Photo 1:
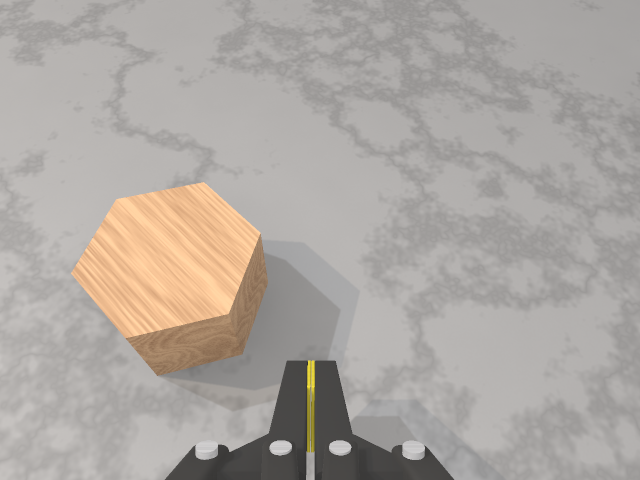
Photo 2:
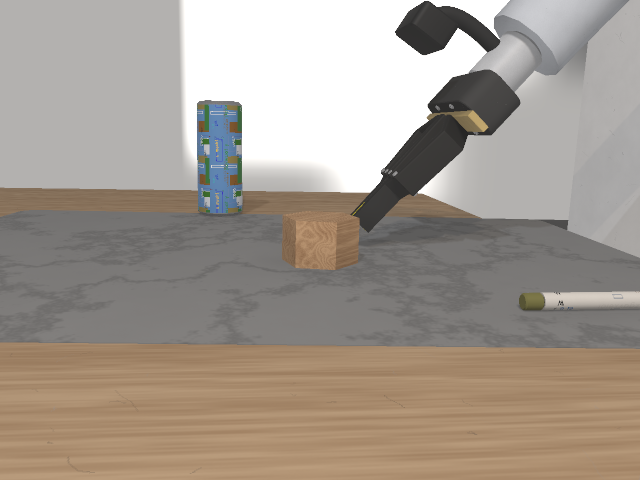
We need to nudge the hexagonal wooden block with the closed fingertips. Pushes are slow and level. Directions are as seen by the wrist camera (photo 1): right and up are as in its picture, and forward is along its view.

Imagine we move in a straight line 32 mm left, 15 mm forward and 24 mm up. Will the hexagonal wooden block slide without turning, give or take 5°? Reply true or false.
true

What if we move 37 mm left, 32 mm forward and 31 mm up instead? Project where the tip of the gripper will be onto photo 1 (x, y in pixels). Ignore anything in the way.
[214, 282]

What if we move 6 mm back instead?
[310, 396]
